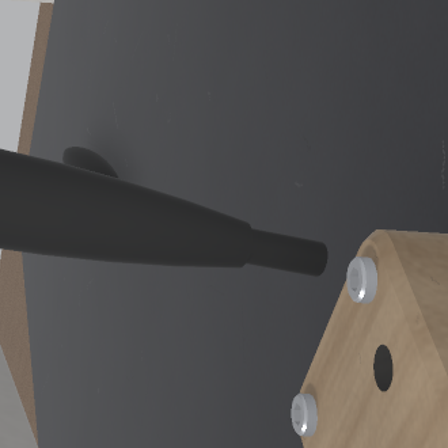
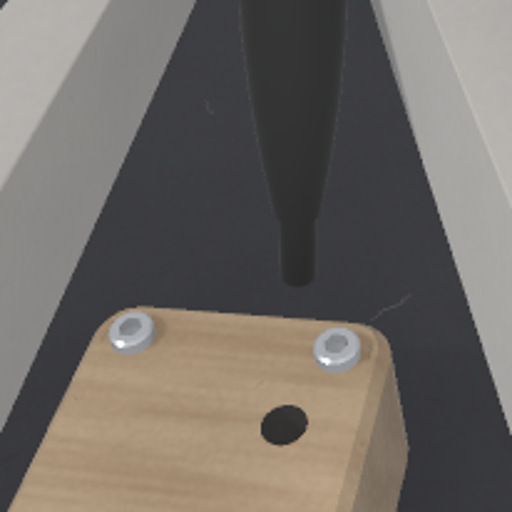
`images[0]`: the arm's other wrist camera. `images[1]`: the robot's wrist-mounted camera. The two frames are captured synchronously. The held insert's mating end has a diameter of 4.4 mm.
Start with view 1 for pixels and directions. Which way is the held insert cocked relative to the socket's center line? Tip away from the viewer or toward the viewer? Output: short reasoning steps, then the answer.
If it were straight, the held insert would be seen about 70° from end-on
It's seen about 65° from end-on
Its rear end leans 70 - 65 = 5° toward the viewer, so its tip points away from the viewer
So: Away
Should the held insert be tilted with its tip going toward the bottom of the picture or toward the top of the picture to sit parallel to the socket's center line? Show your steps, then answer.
Tip at [319, 259]
30 mm back along its center line: [81, 214]
If it were straight, that would be at [73, 243]
The difference has a component of 28.5 px toward the top of the picture
At about 8.34 px/mm, that's 28.5 / 8.34 = 3.4 mm
Its rear end leans asin(3.4 / 30) = 7° that way, so its tip points toward the bottom of the picture
So: Up
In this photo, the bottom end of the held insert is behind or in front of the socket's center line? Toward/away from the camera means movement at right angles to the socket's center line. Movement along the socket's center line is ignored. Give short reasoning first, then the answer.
View 1: tip at [319, 259], socket at [383, 368]
View 2: tip at [298, 273], socket at [284, 425]
Let g be the gap along the axis, d the offset away from view 1's camera, and s the offset downward in view 1
s ≈ -11.8 mm
In view 1 it looks 7.0 mm out along the axis: 0.92 g + 0.39 d + 0.02 s = 7.0
In view 2 it looks 14.9 mm out along the axis: 0.67 g + 0.7 d - 0.26 s = 14.9
Solving: g = 1.2 mm, d = 15.8 mm
So: Behind
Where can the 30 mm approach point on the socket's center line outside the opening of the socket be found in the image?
[104, 350]
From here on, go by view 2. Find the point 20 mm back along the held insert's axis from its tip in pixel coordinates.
[295, 135]
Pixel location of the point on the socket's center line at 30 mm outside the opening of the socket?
[232, 198]
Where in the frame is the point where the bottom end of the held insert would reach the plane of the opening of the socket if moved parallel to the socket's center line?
[299, 279]
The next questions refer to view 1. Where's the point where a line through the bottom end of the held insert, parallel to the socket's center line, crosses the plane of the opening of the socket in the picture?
[327, 259]
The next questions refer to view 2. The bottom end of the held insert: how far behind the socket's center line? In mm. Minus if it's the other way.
19.3
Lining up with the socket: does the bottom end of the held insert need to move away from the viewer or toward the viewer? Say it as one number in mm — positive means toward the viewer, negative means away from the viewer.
19.3
